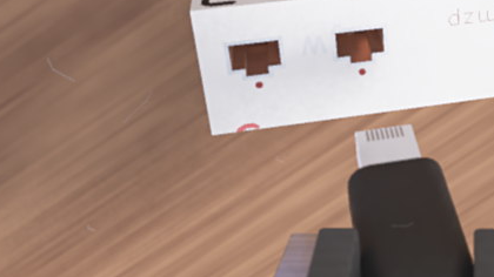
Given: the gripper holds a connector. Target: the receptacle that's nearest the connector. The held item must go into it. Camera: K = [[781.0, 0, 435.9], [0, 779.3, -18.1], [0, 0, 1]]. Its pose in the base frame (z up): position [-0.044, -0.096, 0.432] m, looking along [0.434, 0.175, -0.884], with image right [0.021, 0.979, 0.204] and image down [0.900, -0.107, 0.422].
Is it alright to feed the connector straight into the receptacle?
Yes. It's lined up and straight, so push it straight in.
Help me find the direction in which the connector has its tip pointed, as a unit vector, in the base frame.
[0.01, 0.00, -1.00]
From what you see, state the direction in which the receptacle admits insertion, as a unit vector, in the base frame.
[0.00, 0.00, -1.00]
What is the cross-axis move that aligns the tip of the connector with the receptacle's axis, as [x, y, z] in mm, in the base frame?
[0.4, 0.0, 0.0]
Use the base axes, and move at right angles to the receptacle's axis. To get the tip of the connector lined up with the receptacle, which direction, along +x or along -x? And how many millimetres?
+x, 0.4 mm
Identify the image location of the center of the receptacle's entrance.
[360, 42]
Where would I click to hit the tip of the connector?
[383, 140]
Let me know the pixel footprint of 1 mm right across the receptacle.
3.9
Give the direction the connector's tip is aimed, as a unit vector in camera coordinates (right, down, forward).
[-0.21, -0.41, 0.89]
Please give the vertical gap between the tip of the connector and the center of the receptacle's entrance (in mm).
42.3 mm
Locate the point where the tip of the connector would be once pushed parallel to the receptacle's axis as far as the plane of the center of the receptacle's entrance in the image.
[360, 41]
